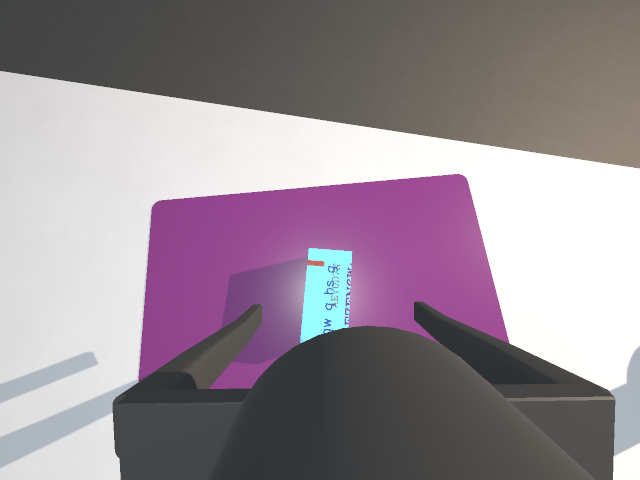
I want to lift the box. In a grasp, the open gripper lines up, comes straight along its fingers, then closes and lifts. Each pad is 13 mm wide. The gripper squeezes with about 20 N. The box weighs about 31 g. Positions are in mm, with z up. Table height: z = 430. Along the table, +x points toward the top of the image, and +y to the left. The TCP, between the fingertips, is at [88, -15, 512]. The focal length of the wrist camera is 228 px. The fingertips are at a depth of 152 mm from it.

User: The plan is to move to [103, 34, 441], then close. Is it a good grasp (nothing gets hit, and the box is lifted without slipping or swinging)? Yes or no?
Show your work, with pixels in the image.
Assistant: Open fingertips: [232, 291] and [334, 289]
Their height above the table: 11 mm
Way in: a finger hits the box at [342, 307].
Answer: No

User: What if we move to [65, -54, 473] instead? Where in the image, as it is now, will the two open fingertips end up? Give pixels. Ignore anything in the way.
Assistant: [321, 339] and [447, 337]

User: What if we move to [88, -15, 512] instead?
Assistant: [262, 314] and [414, 311]
